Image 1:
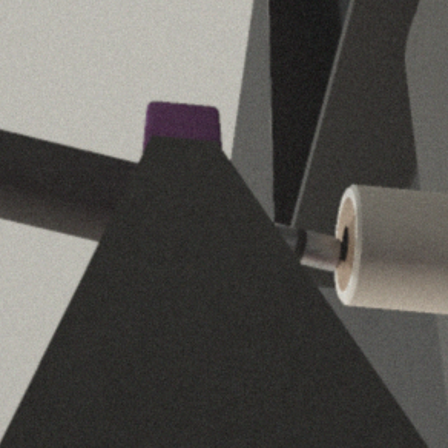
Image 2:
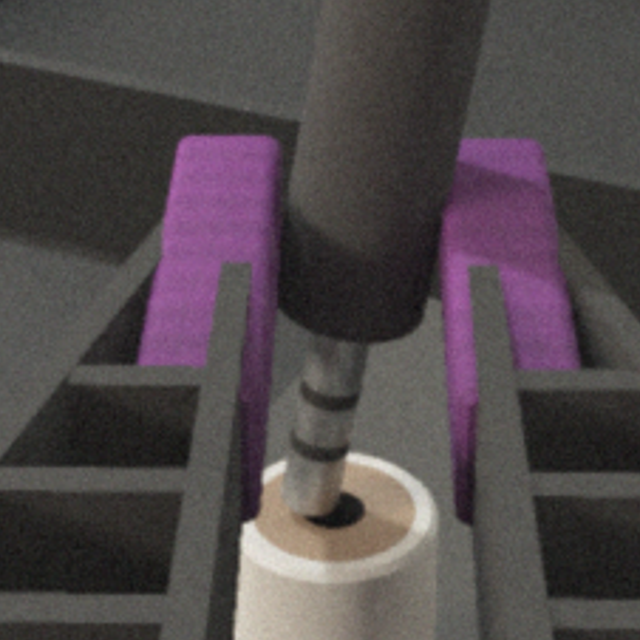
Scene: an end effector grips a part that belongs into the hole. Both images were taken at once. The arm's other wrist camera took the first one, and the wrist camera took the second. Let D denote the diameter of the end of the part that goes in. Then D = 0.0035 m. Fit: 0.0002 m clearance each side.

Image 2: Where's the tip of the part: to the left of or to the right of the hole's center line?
Left
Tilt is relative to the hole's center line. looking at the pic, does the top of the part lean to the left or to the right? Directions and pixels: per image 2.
right
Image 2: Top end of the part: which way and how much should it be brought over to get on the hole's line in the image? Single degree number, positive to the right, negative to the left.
-9°
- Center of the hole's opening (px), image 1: (345, 243)
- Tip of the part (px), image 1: (339, 255)
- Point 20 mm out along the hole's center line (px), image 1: (154, 226)
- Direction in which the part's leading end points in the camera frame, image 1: [0.97, 0.25, 0.08]
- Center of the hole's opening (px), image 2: (333, 510)
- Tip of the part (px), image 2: (307, 503)
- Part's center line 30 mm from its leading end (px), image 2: (397, 46)
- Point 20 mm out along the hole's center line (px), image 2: (334, 209)
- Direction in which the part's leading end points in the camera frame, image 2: [-0.17, 0.92, 0.35]
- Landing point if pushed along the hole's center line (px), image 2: (307, 508)
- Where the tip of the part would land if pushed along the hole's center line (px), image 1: (343, 256)
